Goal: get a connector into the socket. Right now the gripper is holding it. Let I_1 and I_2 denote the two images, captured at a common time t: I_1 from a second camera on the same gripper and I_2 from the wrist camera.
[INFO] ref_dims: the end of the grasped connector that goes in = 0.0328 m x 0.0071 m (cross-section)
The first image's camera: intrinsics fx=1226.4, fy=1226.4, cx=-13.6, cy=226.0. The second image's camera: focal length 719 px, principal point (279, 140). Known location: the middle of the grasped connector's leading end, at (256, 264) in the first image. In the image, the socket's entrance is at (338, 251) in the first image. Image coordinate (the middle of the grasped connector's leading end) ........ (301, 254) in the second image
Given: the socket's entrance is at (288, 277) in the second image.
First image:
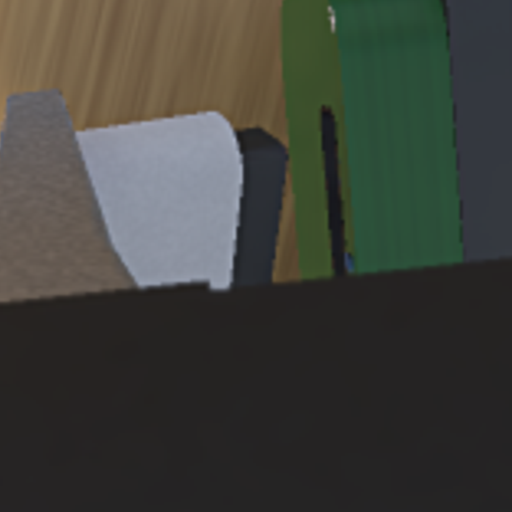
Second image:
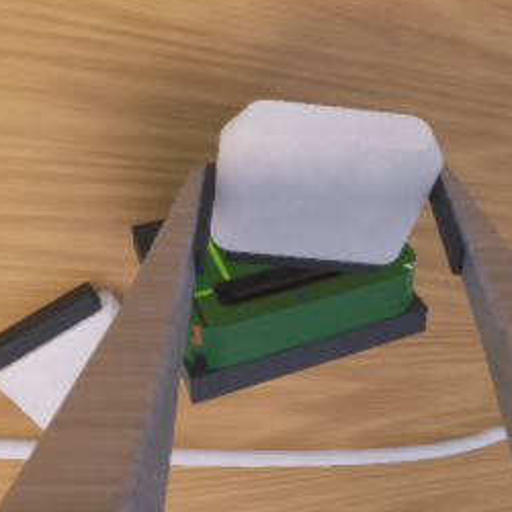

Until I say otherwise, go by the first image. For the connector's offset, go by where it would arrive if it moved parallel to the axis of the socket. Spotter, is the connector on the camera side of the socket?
Yes
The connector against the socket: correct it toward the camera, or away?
away
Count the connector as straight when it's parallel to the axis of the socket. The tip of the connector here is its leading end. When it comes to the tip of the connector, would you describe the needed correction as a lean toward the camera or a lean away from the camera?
Toward
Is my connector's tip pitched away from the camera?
Yes.
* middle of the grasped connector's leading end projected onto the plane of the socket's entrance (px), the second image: (300, 291)
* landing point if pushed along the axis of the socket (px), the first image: (348, 255)
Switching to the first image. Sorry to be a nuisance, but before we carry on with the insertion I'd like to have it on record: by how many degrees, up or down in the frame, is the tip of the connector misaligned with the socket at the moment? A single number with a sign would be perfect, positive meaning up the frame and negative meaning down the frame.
+4°
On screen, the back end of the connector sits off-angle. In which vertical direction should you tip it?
Up
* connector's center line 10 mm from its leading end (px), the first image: (179, 279)
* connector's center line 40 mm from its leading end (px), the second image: (337, 131)
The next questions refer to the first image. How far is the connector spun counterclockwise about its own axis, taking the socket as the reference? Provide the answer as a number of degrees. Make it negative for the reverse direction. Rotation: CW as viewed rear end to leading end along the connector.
-22
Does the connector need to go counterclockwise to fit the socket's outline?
Yes
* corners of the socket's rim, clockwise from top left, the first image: (320, 109), (334, 112), (357, 396), (342, 378)
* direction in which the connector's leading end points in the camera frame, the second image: [-0.13, 0.64, 0.76]
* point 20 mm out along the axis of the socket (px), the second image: (288, 203)
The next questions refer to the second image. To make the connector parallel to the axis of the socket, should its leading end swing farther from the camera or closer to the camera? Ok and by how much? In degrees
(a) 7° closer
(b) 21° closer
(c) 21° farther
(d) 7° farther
b
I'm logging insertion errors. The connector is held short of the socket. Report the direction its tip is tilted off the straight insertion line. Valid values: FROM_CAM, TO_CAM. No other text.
FROM_CAM
